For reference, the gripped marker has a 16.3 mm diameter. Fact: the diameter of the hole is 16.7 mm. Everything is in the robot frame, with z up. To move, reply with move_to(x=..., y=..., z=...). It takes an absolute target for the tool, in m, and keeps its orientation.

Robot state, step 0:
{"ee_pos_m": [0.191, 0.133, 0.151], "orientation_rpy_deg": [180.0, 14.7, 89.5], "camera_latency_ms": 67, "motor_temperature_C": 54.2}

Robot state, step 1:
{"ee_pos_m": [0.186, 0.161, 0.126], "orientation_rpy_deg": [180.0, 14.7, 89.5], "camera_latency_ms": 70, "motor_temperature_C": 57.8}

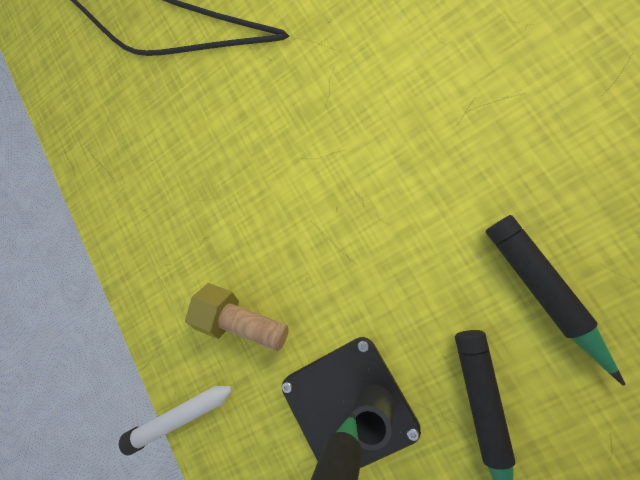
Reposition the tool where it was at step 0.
move_to(x=0.191, y=0.133, z=0.151)
